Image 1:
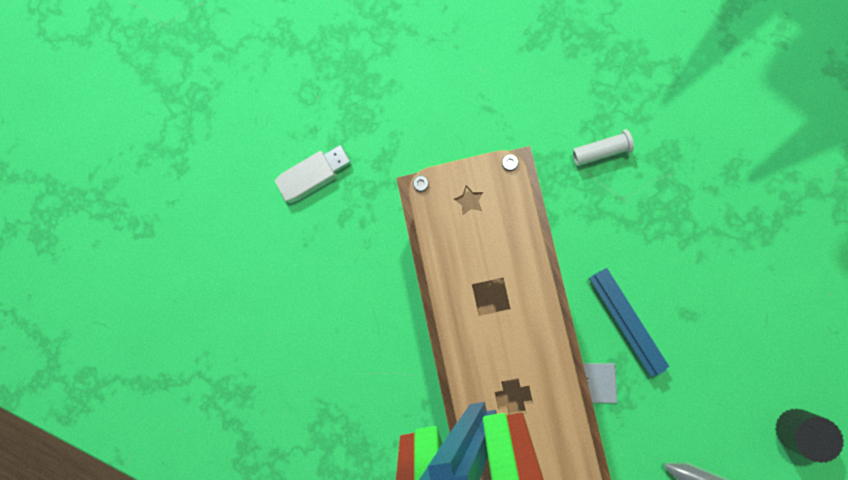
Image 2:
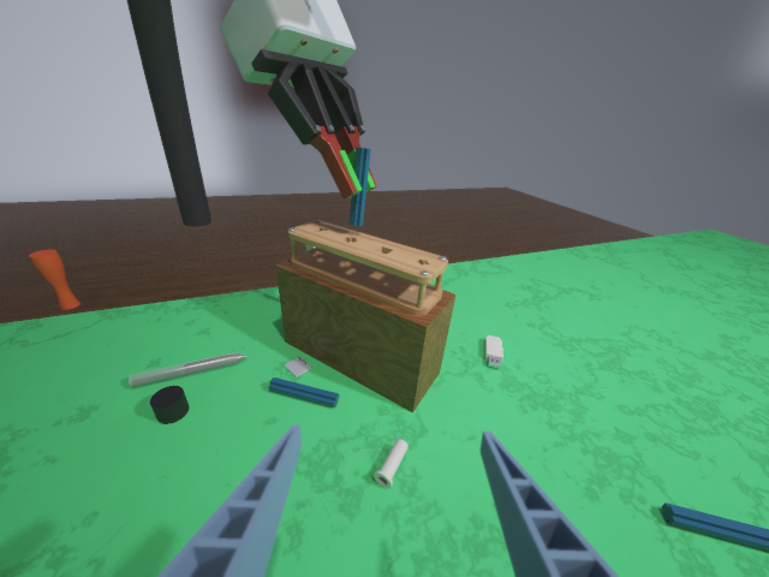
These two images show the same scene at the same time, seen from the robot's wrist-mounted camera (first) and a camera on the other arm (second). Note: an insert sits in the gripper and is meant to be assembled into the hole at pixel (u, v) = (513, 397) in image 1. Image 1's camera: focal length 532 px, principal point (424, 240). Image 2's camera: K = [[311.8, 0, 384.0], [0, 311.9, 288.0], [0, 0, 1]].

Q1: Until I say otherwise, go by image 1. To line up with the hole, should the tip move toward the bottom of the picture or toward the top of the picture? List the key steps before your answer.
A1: Tip at (480, 420), hole at (513, 397)
Gap along the axis ≈ 10.1 mm
Pushed straight in, it lands at (481, 413)
Its miss has a component of 16.3 px toward the bottom of the picture
Scale that way ≈ 2.98 px/mm
Offset = 16.3 / 2.98 = 5.5 mm
=> up
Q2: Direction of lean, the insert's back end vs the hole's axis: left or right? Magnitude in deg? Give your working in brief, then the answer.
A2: Tip at (480, 420)
50 mm back along its center line: (454, 471)
If it were straight, that would be at (477, 472)
The difference has a component of 23.4 px left
At about 4.28 px/mm, that's 23.4 / 4.28 = 5.5 mm
Its back end leans asin(5.5 / 50) = 6° that way, so its tip points right
=> 6 degrees left
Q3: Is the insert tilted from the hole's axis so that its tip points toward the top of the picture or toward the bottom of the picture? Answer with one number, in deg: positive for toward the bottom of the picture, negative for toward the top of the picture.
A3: 0
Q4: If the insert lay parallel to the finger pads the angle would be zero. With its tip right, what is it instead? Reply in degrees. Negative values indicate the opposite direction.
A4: +6
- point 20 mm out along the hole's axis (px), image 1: (516, 410)
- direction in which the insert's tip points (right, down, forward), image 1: [0.23, 0.09, 0.97]
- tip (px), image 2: (355, 224)
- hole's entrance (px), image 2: (350, 239)
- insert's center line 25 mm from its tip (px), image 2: (358, 195)
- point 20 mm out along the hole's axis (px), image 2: (350, 217)
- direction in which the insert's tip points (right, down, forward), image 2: [-0.14, 0.90, 0.42]
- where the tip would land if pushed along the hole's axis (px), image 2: (355, 235)
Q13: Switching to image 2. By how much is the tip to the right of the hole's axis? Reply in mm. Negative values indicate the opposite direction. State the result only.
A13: +4.8
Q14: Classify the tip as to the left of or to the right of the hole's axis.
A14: right
